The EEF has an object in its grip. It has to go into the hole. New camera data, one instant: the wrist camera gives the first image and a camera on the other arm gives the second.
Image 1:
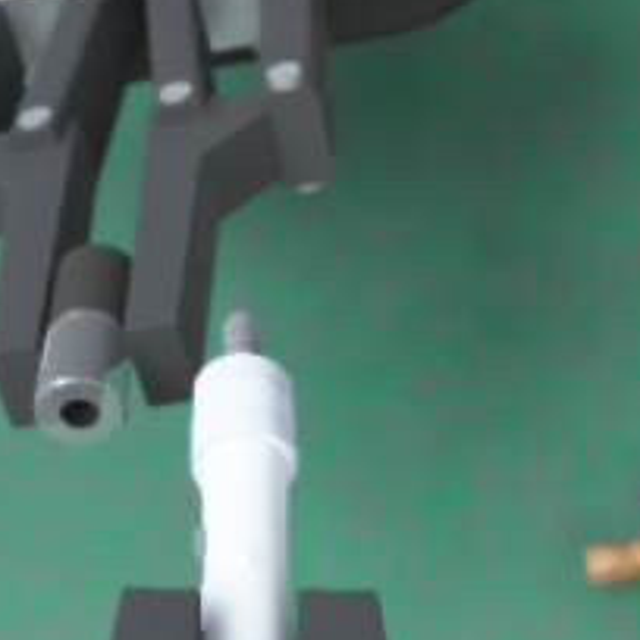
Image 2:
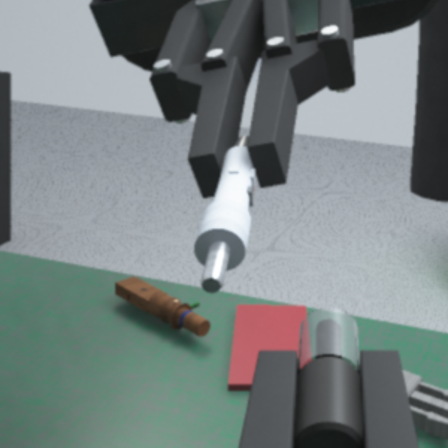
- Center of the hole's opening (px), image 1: [79, 414]
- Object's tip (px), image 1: [242, 322]
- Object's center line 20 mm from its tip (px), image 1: [244, 470]
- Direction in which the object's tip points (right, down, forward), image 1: [-0.01, -0.51, 0.86]
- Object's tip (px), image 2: [211, 285]
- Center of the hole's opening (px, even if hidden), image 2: [328, 328]
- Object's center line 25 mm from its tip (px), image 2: [230, 205]
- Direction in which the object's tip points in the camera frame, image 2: [0.01, 0.37, -0.93]
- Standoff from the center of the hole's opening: 0.2 mm
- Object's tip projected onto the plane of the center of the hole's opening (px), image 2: [211, 286]
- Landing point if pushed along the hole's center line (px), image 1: [242, 321]
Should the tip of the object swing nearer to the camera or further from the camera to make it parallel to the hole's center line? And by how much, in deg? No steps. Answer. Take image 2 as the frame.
0°
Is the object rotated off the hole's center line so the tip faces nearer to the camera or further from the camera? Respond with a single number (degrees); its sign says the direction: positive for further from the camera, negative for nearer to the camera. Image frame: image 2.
0
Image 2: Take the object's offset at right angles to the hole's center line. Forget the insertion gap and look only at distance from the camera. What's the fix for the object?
Move it away from the camera.
